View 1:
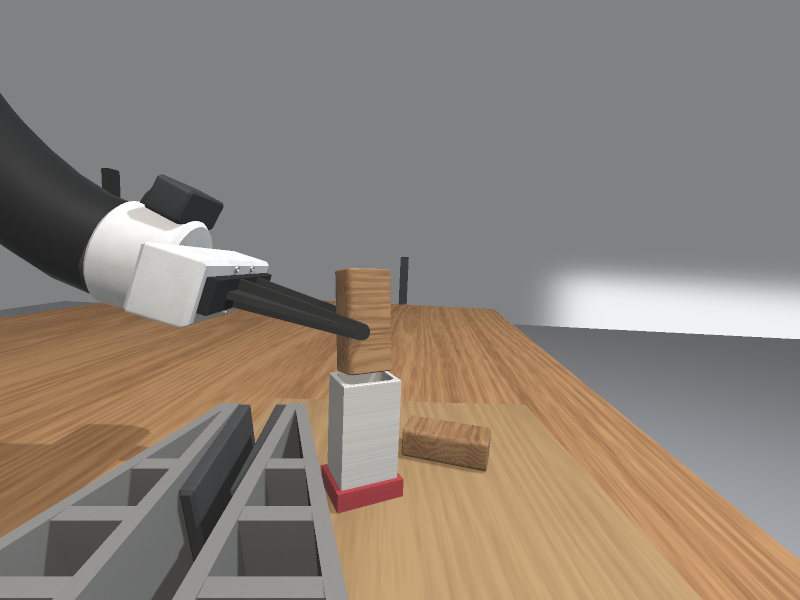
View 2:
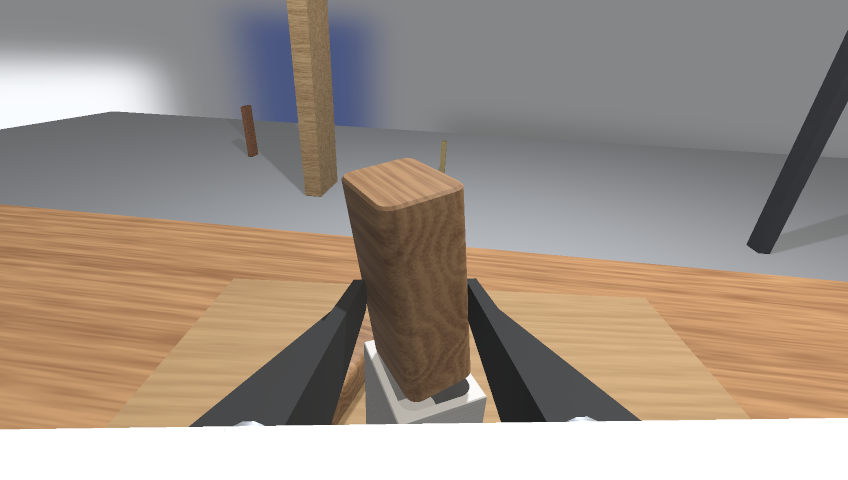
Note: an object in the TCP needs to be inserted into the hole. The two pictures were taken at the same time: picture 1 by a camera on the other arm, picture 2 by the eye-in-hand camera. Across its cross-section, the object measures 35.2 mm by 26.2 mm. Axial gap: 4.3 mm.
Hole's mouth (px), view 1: (364, 376)
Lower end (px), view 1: (364, 370)
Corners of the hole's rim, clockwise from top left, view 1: (334, 373), (380, 368), (395, 379), (347, 385)
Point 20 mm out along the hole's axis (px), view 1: (365, 349)
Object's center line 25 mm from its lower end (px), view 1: (364, 336)
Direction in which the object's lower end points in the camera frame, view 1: [0.02, 1.00, 0.00]
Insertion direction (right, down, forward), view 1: [-0.04, 0.99, 0.13]
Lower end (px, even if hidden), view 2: (421, 358)
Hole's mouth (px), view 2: (420, 366)
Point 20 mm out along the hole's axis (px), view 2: (422, 326)
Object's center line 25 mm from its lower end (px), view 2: (414, 308)
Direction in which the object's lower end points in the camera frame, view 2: [0.09, 0.87, 0.49]
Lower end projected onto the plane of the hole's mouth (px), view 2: (420, 366)
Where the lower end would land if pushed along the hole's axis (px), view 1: (364, 376)
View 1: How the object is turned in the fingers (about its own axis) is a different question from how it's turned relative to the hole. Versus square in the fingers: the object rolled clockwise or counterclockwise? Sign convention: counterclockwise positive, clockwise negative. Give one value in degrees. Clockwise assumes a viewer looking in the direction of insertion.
+28
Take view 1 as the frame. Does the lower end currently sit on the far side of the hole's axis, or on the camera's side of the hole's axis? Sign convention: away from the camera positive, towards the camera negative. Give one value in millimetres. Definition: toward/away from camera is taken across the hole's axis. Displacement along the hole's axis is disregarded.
0.0
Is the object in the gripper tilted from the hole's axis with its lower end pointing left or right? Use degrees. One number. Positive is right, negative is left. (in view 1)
+3
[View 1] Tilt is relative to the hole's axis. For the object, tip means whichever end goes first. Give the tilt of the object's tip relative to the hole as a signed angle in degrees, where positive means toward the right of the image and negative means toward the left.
+3°
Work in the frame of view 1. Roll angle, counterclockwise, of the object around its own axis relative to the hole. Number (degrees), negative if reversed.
+6
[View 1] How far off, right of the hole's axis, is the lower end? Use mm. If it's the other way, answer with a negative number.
-0.1
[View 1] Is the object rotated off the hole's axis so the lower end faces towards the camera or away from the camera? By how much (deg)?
8° towards
